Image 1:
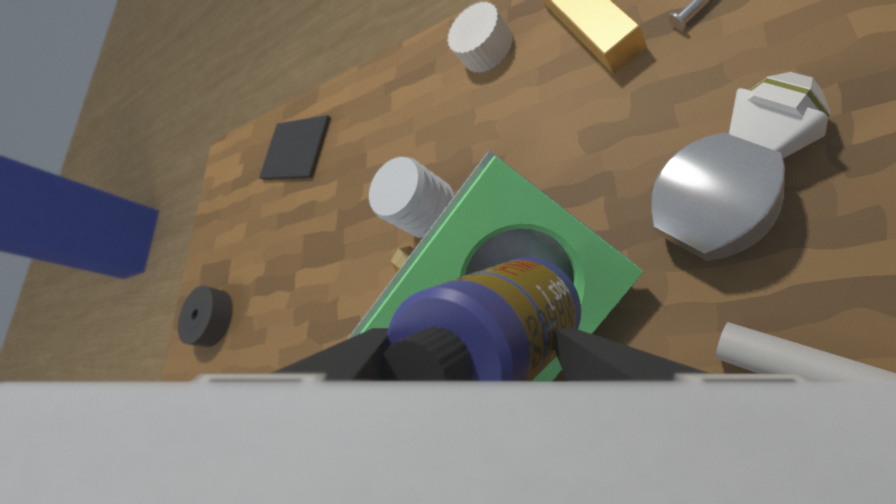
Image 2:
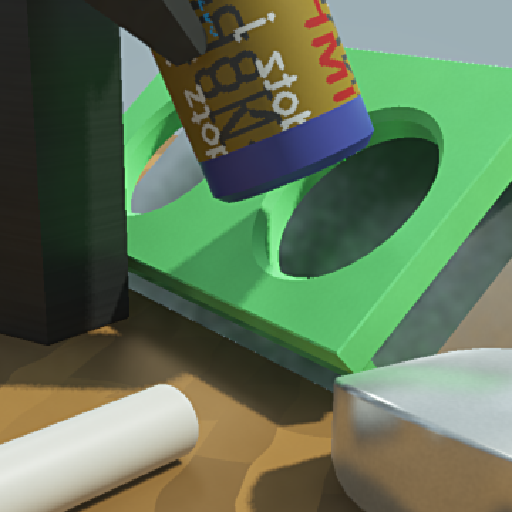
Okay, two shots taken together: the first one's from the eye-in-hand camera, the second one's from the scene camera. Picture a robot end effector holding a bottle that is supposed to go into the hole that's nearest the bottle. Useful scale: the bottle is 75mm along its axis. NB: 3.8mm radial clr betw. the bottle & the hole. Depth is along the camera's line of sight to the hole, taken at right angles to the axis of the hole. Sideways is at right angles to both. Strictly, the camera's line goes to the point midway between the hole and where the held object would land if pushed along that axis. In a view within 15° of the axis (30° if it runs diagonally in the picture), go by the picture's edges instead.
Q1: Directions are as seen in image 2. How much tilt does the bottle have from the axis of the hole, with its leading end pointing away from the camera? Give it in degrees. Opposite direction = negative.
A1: -25
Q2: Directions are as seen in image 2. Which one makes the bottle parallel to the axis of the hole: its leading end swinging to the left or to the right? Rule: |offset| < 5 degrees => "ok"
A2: Right
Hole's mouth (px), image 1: (521, 286)
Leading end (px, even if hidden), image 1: (532, 305)
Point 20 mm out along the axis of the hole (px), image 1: (531, 300)
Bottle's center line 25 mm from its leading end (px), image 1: (504, 323)
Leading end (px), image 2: (296, 172)
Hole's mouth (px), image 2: (343, 190)
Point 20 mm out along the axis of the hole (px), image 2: (289, 121)
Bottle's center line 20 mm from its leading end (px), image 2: (258, 76)
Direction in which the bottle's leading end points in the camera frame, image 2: [0.37, 0.88, 0.30]
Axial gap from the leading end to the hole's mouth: 10.1 mm
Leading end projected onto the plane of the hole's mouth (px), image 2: (323, 205)
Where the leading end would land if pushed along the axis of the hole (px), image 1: (527, 298)
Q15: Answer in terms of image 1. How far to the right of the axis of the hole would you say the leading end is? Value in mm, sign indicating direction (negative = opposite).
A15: 2.4
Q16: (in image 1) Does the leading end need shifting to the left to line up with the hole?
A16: Yes
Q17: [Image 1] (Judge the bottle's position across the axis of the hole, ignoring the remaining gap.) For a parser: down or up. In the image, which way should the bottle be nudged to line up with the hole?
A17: up
